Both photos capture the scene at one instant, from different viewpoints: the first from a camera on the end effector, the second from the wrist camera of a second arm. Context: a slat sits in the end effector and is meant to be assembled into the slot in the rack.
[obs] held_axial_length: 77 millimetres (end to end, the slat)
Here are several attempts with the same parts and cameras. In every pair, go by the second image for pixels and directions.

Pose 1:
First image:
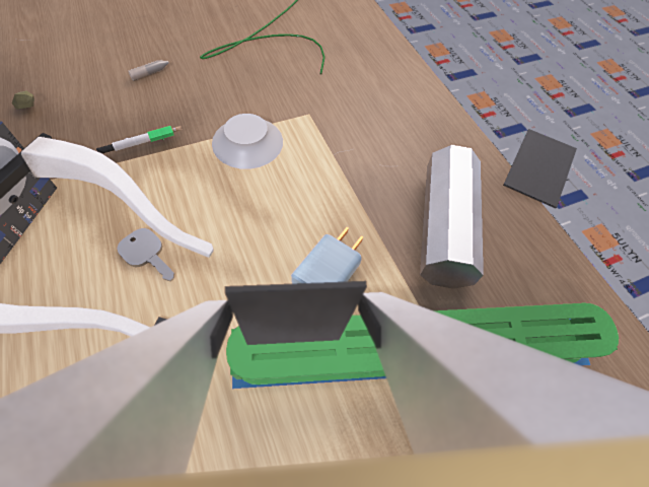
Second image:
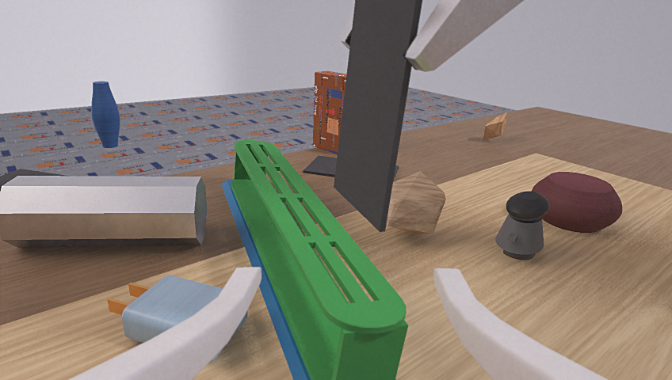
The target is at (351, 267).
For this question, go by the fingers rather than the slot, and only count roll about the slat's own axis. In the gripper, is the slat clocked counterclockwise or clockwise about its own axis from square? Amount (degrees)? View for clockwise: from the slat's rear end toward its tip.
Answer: 0°
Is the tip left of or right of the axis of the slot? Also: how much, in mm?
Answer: 2.2 mm left
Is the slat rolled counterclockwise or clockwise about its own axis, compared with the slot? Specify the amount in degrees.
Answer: 0°
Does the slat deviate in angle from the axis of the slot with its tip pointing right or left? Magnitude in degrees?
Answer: 2° right
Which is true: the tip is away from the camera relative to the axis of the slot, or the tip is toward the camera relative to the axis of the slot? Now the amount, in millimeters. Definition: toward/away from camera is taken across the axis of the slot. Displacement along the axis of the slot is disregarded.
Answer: 1.2 mm toward
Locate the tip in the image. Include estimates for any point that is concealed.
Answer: (356, 207)
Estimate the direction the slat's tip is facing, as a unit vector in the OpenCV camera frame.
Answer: [-0.11, 0.94, 0.33]

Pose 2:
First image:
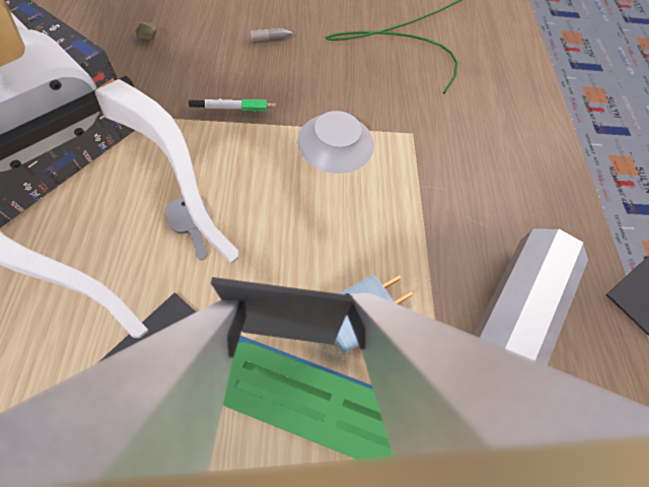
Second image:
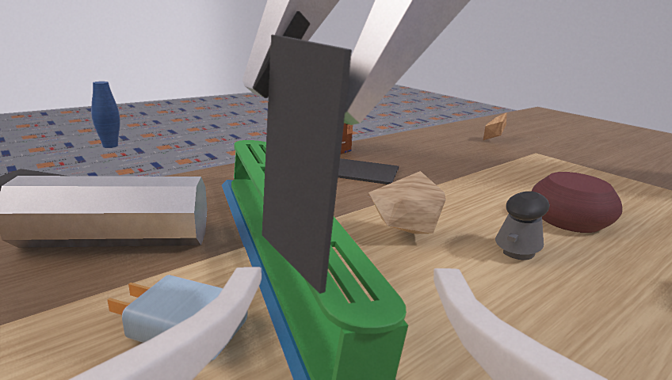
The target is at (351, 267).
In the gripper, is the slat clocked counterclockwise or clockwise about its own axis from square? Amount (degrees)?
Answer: 11° clockwise
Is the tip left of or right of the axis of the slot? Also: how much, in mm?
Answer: 23.8 mm left
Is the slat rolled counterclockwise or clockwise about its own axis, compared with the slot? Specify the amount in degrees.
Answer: 13° counterclockwise
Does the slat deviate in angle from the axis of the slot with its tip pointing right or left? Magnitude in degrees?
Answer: 2° right
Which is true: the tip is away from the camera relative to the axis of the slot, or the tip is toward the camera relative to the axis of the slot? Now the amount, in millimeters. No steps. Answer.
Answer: 17.4 mm toward
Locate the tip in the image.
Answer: (290, 261)
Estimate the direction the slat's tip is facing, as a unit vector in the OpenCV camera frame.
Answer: [-0.10, 0.93, 0.36]

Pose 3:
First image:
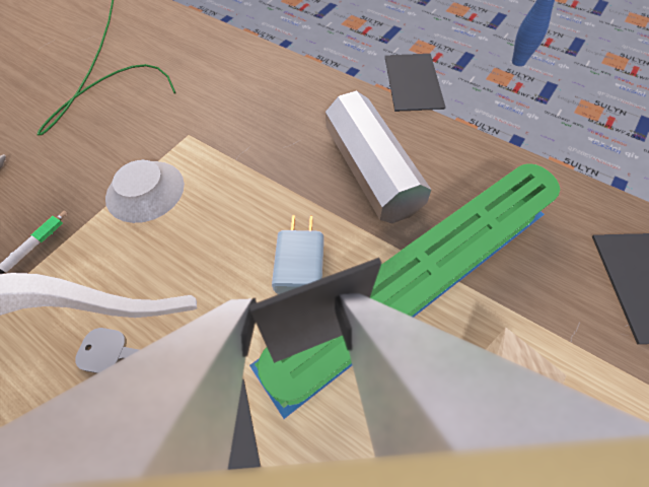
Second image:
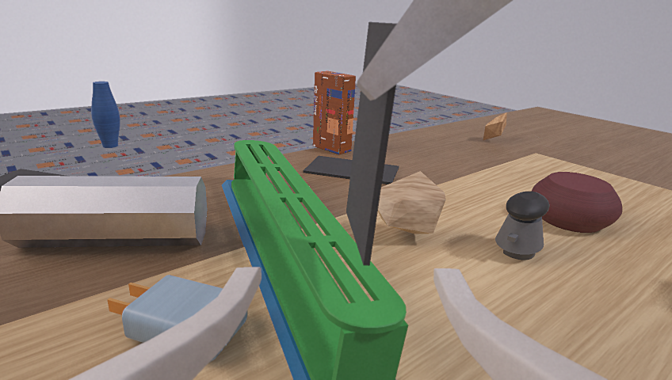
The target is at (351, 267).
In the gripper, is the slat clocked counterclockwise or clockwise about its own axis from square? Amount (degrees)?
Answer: 18° counterclockwise
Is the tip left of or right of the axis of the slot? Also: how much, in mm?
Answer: 0.3 mm left
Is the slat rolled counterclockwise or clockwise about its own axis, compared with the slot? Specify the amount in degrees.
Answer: 15° clockwise
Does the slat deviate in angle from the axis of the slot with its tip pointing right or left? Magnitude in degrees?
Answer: 2° right
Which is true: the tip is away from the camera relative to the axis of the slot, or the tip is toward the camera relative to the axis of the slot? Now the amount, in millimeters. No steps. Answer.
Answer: 5.8 mm toward
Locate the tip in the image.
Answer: (356, 235)
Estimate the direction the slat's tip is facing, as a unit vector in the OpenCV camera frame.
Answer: [-0.10, 0.93, 0.35]

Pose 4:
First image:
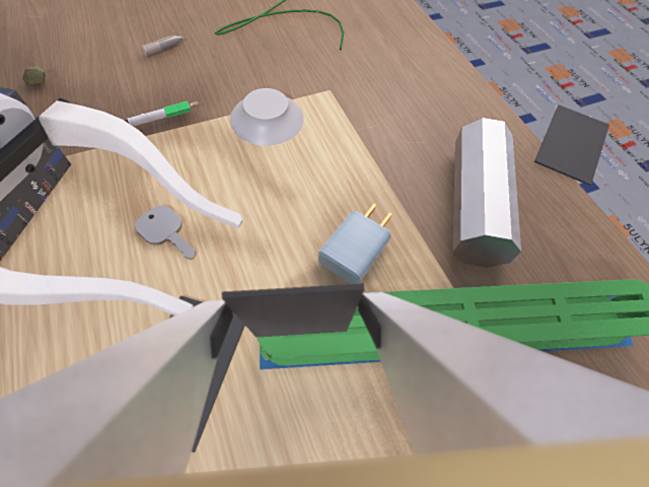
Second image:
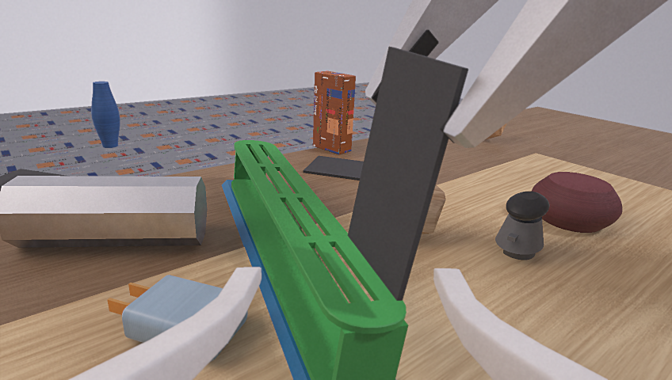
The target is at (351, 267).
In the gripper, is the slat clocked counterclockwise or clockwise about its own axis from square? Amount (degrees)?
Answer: 0°
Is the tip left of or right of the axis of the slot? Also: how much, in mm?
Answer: 7.7 mm right
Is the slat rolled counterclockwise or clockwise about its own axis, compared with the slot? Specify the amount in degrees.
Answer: 0°
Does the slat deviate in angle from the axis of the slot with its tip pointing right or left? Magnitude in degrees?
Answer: 2° left
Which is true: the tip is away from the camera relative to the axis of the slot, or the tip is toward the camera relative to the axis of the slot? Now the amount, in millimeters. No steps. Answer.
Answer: 11.3 mm toward
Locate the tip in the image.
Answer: (371, 264)
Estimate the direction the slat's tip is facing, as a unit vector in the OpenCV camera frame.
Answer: [-0.18, 0.91, 0.36]

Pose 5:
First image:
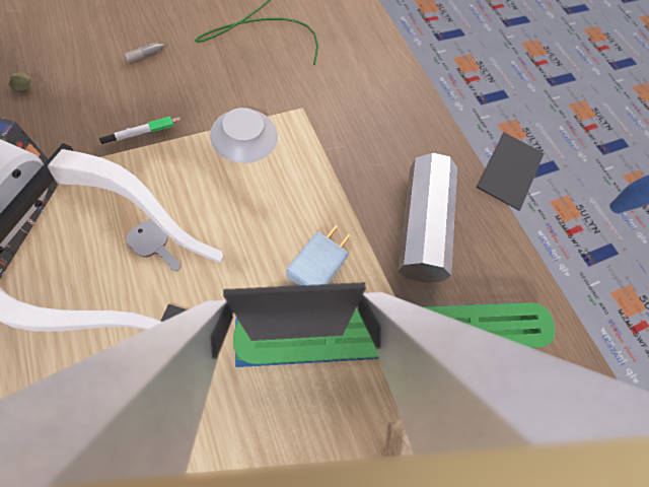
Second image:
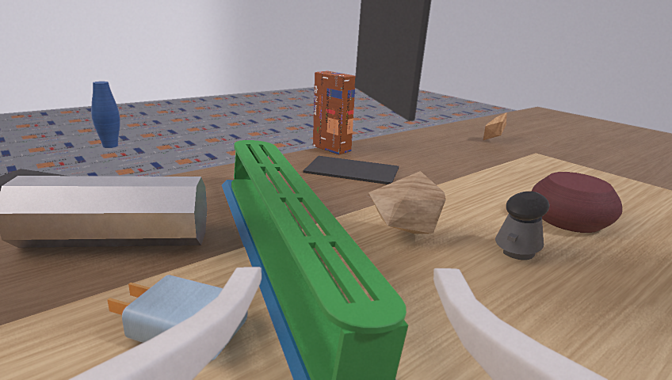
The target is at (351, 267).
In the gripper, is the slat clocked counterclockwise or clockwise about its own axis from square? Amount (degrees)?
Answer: 0°
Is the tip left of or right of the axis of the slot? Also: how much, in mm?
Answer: 0.0 mm
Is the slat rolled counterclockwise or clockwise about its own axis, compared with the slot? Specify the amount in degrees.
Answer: 0°
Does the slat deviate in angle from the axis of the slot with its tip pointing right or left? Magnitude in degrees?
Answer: 4° right
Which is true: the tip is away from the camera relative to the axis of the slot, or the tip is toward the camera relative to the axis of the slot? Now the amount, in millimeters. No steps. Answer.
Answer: 0.0 mm
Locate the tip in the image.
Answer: (381, 102)
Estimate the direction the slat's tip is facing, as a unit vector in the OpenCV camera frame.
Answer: [-0.06, 0.90, 0.44]
